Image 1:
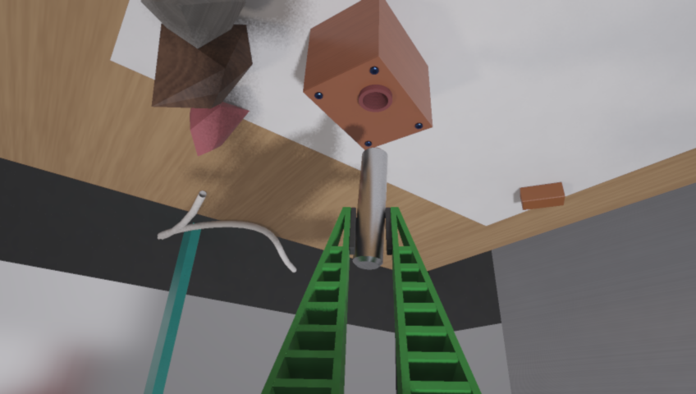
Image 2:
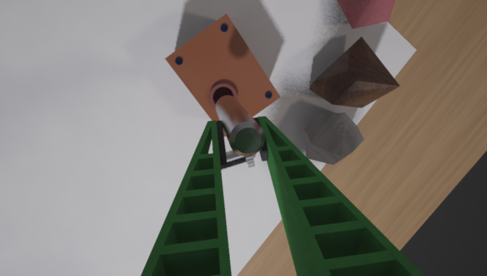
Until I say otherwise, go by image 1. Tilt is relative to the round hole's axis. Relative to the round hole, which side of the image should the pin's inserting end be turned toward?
Left
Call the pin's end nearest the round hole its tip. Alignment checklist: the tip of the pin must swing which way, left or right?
left
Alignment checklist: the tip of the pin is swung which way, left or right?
right
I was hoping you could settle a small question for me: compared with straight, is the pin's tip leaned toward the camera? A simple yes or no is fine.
No
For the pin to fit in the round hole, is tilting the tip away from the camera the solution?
No
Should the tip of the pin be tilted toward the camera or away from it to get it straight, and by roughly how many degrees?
Toward the camera, 2°
